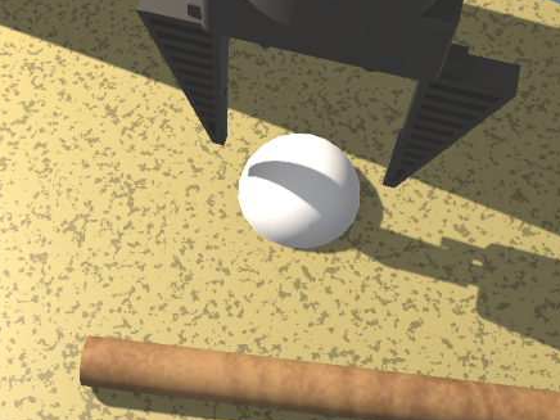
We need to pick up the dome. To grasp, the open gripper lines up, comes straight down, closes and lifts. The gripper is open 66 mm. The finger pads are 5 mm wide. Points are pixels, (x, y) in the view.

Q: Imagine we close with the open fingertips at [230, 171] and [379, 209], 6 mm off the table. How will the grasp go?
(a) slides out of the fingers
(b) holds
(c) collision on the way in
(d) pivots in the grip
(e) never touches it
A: b
